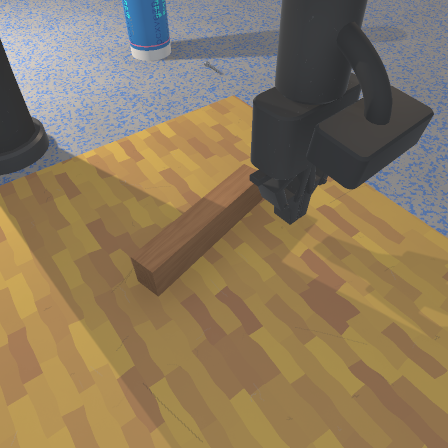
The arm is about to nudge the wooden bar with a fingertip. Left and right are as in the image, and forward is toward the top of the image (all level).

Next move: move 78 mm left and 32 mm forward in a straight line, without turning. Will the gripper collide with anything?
Yes.
